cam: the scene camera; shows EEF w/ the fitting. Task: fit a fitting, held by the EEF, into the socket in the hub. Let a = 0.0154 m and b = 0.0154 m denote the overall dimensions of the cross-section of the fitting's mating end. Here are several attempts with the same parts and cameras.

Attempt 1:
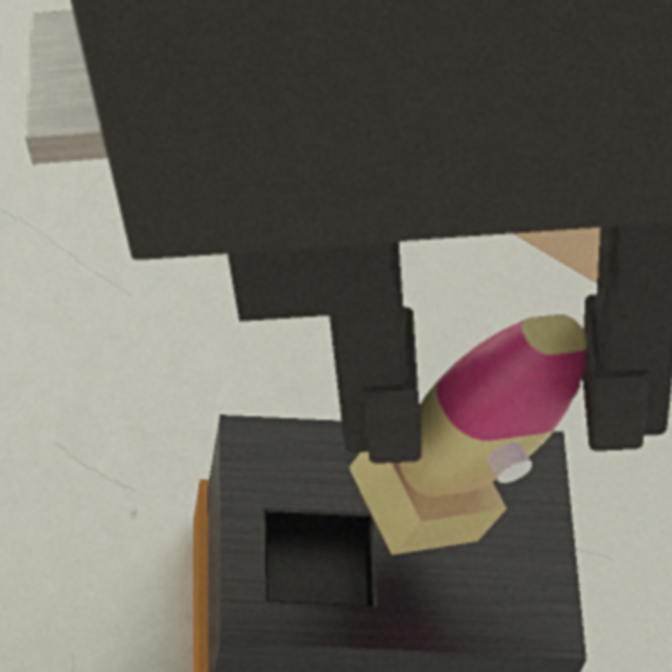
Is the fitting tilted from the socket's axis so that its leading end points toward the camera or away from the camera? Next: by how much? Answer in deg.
9 degrees toward
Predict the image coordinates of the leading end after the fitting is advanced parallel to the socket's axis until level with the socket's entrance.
(396, 555)
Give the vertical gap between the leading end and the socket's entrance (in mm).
14.2

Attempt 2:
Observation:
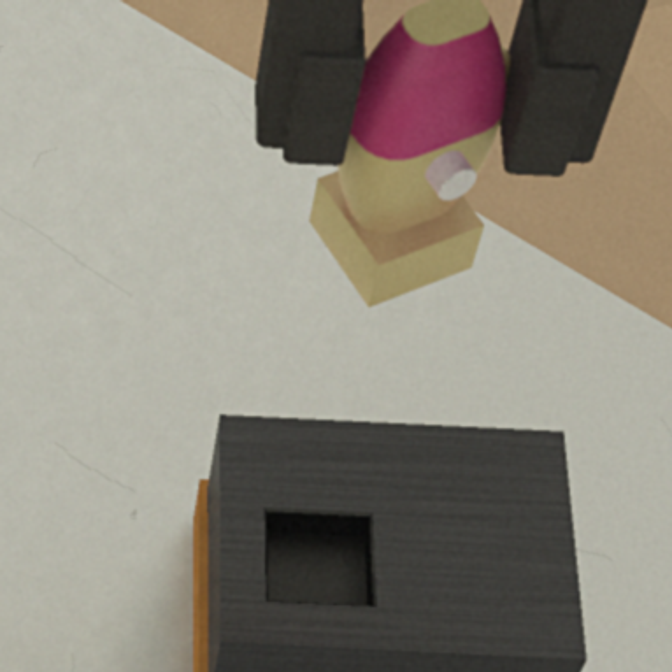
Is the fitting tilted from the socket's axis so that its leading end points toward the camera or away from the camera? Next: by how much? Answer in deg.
0 degrees
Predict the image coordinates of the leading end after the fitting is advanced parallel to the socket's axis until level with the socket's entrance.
(320, 522)
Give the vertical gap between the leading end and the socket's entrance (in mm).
68.1

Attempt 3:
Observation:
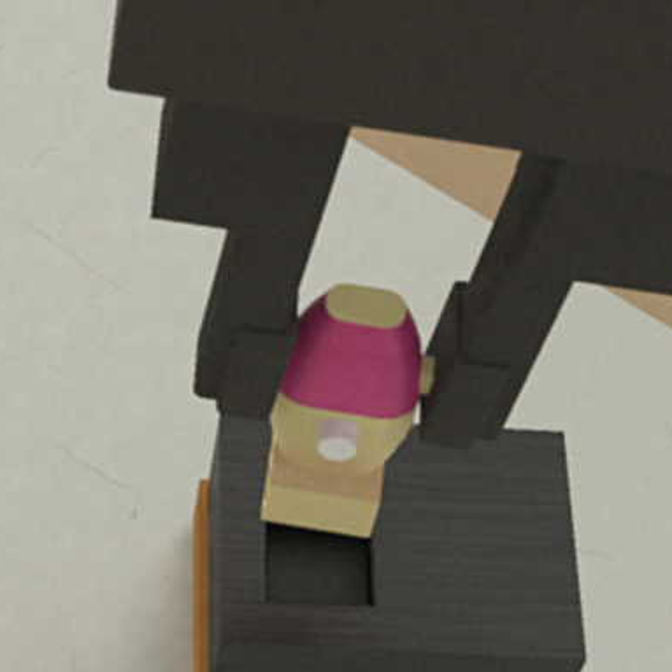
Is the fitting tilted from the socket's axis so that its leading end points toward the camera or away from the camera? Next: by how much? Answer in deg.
1 degree toward
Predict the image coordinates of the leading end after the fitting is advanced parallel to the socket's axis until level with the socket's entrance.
(298, 574)
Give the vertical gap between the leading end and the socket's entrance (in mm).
25.2

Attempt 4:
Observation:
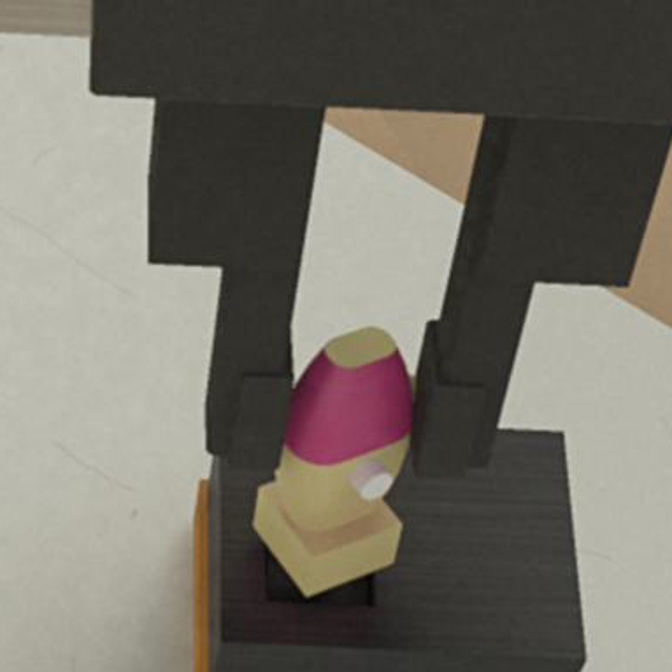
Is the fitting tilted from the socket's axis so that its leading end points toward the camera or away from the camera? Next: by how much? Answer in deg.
10 degrees toward
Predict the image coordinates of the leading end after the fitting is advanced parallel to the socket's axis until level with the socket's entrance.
(320, 556)
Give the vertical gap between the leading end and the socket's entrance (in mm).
2.7

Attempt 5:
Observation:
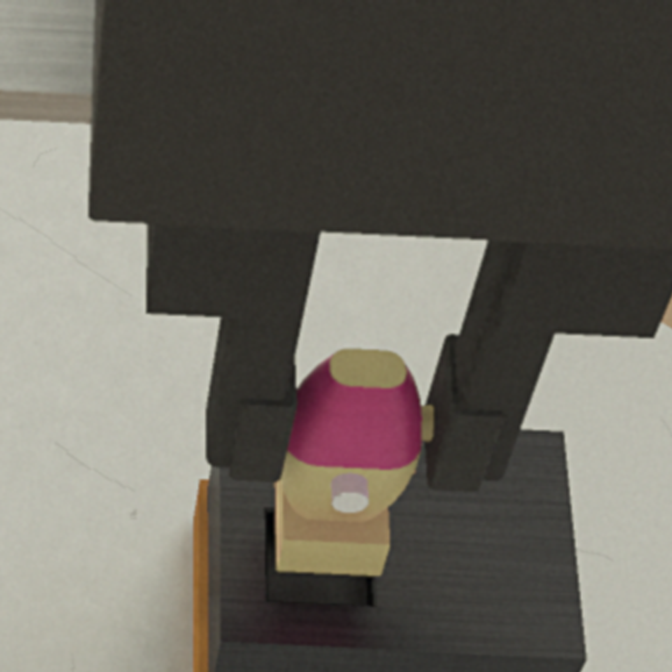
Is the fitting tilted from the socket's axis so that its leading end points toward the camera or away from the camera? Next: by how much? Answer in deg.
0 degrees
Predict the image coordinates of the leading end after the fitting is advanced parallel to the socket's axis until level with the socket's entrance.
(320, 556)
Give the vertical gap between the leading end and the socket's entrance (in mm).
7.5
